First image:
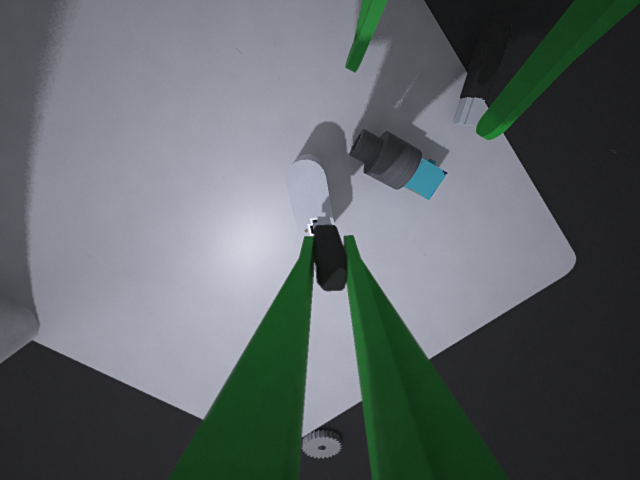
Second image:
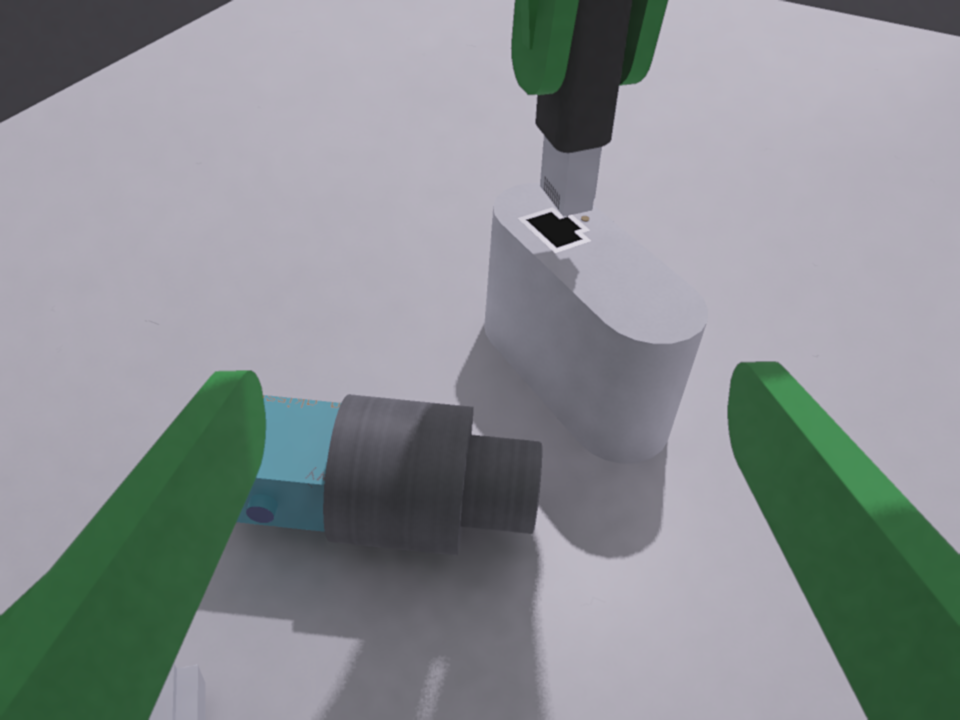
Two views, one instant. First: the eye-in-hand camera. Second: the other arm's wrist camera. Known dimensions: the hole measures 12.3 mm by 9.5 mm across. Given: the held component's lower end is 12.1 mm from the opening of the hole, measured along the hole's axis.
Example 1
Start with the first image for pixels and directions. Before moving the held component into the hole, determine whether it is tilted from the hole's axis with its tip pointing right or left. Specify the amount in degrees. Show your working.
Tip at (323, 226)
50 mm back along its center line: (332, 275)
If it were straight, that would be at (326, 276)
The difference has a component of 6.1 px right
At about 2.73 px/mm, that's 6.1 / 2.73 = 2.2 mm
Its rear end leans asin(2.2 / 50) = 3° that way, so its tip points left
Final answer: 3° left
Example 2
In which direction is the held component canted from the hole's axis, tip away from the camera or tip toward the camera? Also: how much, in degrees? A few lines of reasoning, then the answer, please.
If it were straight, the held component would be seen about 22° from end-on
It's seen about 21° from end-on
Its rear end leans 22 - 21 = 1° toward the camera, so its tip points away from the camera
Final answer: 1° away
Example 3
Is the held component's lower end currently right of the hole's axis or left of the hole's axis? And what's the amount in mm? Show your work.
Tip at (323, 226), hole at (319, 228)
Gap along the axis ≈ 12.1 mm
Pushed straight in, it lands at (322, 218)
Its miss has a component of 3.3 px right
Scale that way ≈ 1.62 px/mm
Offset = 3.3 / 1.62 = 2.0 mm
Final answer: 2.0 mm right
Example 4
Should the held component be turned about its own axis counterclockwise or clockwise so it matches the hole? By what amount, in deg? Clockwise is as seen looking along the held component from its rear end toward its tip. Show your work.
Across its tip, its midline runs from (315, 226) to (331, 226)
Matched to the hole, that would run from (315, 227) to (330, 224)
So it's rolled about 11° clockwise
Final answer: 11° counterclockwise
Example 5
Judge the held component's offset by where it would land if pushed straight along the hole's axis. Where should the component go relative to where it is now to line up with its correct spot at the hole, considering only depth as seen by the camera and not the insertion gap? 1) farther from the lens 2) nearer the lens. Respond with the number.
1
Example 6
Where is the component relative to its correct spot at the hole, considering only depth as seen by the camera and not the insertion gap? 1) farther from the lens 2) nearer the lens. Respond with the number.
2
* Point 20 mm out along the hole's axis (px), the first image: (320, 242)
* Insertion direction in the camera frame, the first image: [-0.03, -0.40, 0.92]
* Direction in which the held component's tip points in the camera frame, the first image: [-0.08, -0.39, 0.92]
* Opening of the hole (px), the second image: (553, 229)
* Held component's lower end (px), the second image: (565, 199)
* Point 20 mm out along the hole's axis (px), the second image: (565, 148)
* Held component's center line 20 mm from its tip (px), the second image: (575, 109)
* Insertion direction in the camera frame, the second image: [-0.05, 0.72, 0.70]
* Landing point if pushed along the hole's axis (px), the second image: (558, 246)
